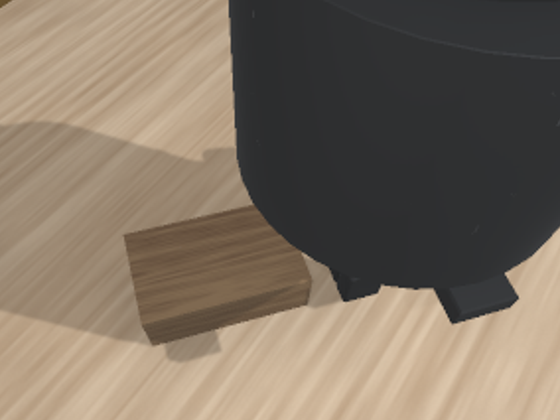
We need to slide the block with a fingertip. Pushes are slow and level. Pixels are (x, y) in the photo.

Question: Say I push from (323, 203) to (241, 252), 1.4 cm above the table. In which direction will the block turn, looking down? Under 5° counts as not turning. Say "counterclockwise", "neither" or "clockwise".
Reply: neither
